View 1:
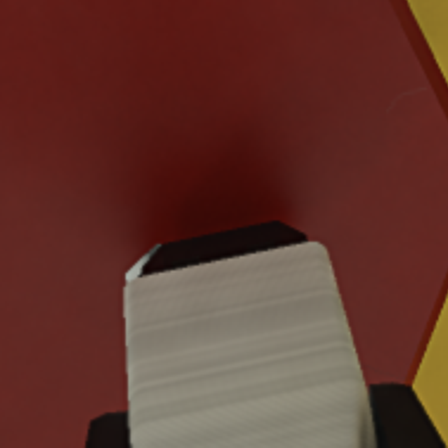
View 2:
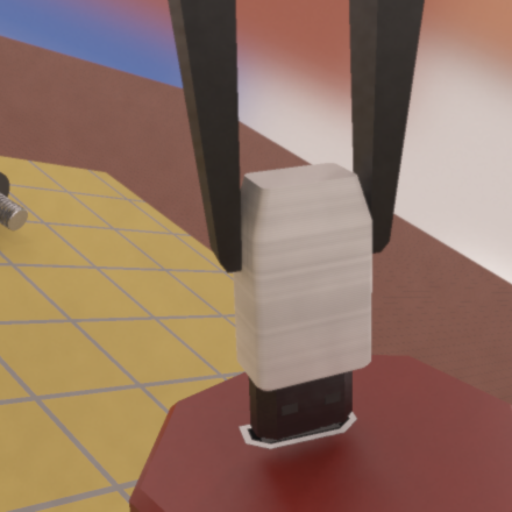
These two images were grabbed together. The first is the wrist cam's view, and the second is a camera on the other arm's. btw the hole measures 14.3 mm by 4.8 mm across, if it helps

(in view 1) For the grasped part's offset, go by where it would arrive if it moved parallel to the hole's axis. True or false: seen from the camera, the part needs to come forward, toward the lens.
False
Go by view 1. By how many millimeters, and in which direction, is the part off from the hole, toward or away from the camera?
3.0 mm toward the camera
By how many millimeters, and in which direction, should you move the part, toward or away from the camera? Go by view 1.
3.0 mm away from the camera
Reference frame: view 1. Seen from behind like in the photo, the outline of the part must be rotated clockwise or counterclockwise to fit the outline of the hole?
clockwise
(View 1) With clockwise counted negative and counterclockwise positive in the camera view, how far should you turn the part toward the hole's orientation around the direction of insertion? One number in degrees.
-7°
